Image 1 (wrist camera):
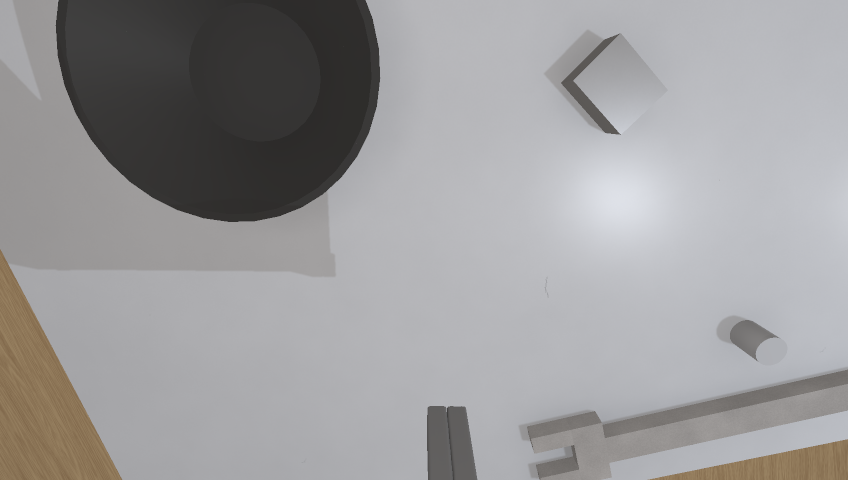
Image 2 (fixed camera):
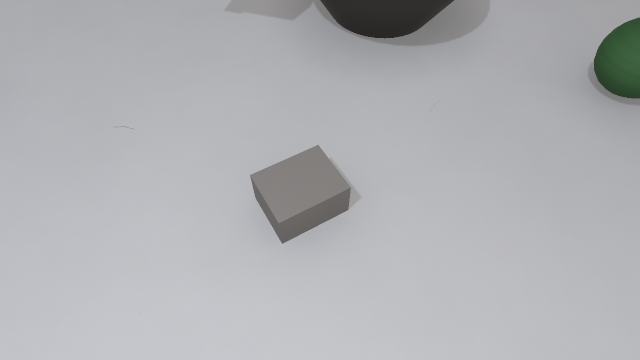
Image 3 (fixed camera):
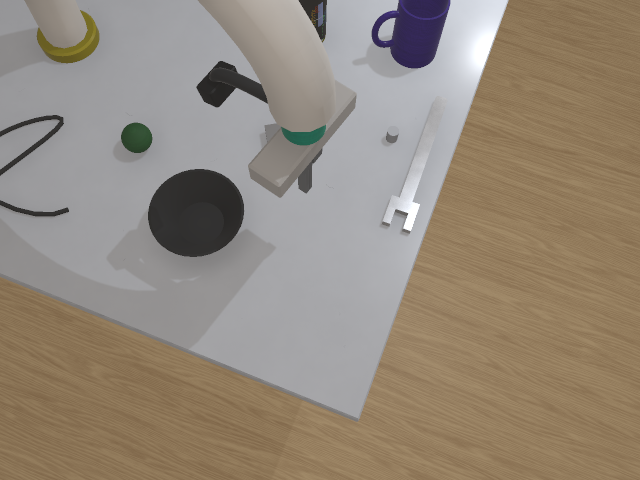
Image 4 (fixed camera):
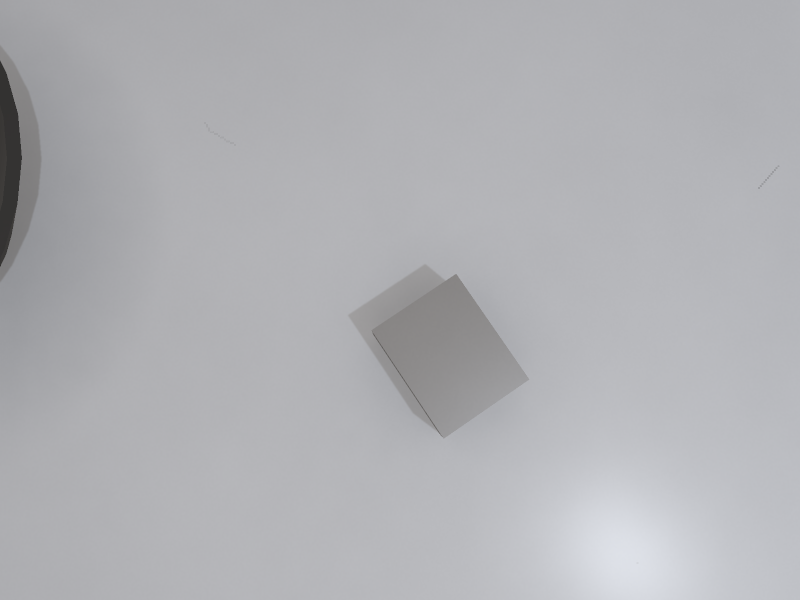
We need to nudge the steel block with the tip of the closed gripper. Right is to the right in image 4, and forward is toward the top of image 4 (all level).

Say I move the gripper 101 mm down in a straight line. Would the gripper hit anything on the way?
No
